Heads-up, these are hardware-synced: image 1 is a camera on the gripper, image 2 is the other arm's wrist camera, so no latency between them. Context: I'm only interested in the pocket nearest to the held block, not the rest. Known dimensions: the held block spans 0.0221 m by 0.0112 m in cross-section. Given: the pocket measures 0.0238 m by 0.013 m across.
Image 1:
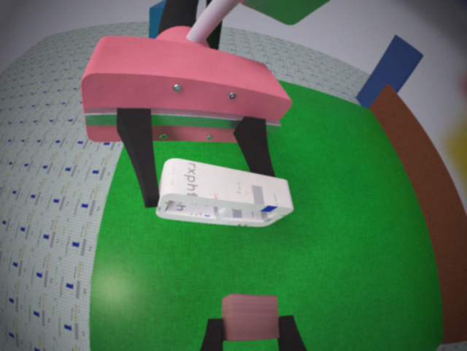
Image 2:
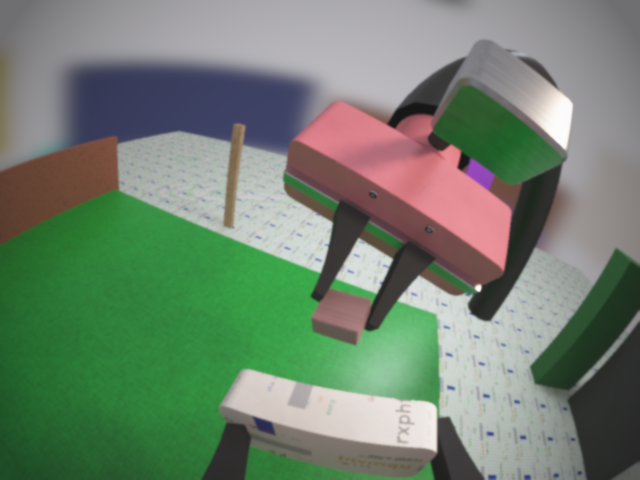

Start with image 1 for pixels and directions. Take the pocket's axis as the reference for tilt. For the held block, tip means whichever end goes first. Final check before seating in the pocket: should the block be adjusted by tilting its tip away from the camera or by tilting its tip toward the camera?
It should be adjusted by tilting its tip 15° toward the camera.

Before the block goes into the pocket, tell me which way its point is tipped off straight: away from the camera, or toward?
Away

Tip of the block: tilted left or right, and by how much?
Right by 3°

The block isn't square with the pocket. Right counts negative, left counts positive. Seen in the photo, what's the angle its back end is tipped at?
3°

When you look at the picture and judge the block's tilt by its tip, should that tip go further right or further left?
The tip should go further left.

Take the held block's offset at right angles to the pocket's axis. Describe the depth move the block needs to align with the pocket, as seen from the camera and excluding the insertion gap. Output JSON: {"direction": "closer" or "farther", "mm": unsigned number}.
{"direction": "farther", "mm": 2}

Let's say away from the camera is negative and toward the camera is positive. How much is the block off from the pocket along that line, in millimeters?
+2 mm

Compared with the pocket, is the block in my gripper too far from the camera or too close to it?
It's too close to the camera.

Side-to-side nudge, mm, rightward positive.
4 mm

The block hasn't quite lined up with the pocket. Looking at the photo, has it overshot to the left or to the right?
It has overshot to the left.

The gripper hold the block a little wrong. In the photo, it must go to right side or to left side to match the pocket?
Right side
